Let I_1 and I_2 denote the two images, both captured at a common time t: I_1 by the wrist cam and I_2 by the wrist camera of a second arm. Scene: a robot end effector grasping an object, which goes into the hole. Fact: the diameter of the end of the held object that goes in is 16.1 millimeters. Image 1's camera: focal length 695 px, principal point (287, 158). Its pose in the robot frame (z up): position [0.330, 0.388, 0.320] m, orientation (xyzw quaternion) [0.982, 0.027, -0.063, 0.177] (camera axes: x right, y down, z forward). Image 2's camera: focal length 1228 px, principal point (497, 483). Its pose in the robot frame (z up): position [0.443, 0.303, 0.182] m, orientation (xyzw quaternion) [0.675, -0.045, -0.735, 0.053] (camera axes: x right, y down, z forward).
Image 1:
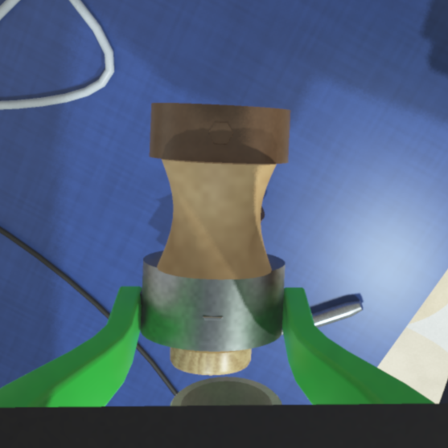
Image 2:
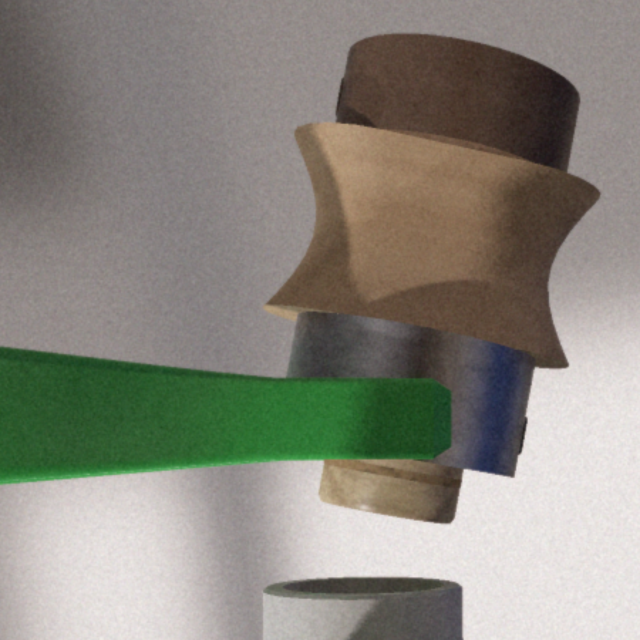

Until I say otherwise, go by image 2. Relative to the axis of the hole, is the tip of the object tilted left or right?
Left
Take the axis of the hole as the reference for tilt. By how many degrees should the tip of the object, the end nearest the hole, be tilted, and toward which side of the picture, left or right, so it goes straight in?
11° to the right
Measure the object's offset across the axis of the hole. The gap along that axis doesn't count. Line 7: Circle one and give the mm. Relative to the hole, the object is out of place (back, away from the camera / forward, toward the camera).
Back, away from the camera, 3.5 mm
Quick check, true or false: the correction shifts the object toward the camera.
True
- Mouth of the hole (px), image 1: (226, 405)
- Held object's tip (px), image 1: (210, 361)
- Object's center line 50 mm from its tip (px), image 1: (221, 111)
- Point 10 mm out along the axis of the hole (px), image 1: (228, 359)
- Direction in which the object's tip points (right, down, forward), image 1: [-0.05, 1.00, 0.04]
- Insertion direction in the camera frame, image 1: [-0.05, 0.97, 0.22]
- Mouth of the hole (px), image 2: (363, 585)
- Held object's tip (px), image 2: (385, 512)
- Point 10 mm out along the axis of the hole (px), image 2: (363, 496)
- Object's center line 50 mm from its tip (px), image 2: (463, 87)
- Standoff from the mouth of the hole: 8.1 mm
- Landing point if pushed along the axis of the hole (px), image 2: (386, 582)
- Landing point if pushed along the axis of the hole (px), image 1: (209, 398)
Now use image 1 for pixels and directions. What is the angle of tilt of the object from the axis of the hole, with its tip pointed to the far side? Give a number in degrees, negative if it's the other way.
-11
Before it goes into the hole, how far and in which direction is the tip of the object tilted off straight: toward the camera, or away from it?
11° toward the camera
